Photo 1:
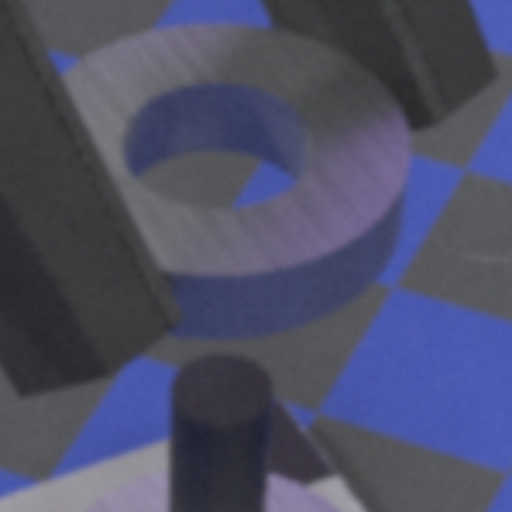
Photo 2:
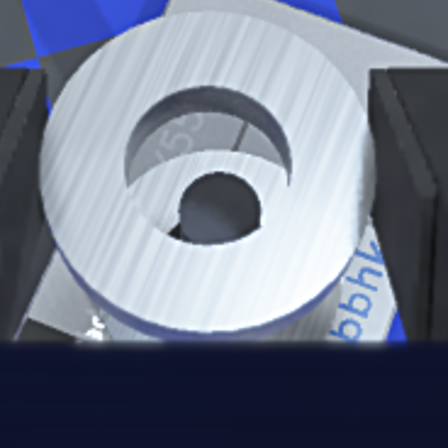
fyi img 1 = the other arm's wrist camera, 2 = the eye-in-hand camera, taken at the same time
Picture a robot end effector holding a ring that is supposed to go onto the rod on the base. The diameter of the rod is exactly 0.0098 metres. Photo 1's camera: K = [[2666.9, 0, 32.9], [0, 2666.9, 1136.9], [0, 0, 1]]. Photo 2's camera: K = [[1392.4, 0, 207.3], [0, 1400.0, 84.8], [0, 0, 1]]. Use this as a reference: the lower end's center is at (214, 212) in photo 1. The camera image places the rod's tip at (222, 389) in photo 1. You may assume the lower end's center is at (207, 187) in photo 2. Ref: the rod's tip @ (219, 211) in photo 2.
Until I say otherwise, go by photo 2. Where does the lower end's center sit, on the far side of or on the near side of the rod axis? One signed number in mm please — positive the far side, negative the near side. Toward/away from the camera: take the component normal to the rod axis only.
-3.0
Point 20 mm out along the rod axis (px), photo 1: (229, 215)
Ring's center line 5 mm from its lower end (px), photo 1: (216, 166)
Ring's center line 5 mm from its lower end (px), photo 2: (207, 171)
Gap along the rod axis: 17.9 mm
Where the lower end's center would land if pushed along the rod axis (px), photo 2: (207, 235)
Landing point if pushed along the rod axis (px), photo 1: (208, 367)
